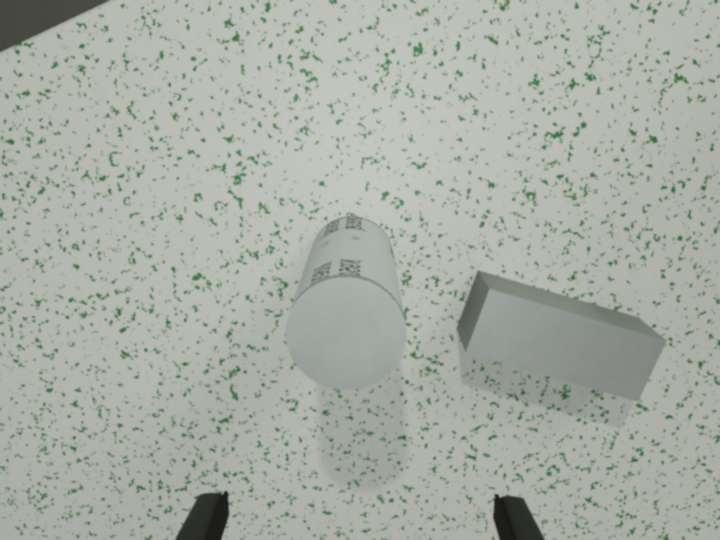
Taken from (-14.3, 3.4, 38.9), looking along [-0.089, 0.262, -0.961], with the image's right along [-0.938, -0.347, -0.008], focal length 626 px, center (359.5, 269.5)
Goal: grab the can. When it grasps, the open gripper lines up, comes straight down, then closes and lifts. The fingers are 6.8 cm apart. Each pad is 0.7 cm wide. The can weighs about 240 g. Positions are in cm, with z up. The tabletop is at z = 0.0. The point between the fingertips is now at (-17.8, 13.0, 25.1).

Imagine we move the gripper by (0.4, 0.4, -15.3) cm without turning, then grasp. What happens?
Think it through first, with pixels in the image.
Open fingertips: (284, 310) and (421, 311)
Their height above the table: 9.8 cm
Way in: clear.
The fingers overlap it by 3.6 cm from their tips.
Width at the pads: 5.2 cm
Once gripped, the pads press on it head-on.
Weight: about 240 g
Center of mass: (349, 288), 0.2 cm horizontally from the middle of where it's gripped
The pads can hold that.
Answer: It's held firmly, and lifts cleanly.

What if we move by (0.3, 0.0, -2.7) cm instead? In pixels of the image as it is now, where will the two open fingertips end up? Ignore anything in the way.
(238, 443) and (467, 445)

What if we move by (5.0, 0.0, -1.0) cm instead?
(56, 421) and (312, 424)

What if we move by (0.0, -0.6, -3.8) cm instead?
(260, 410) and (477, 412)
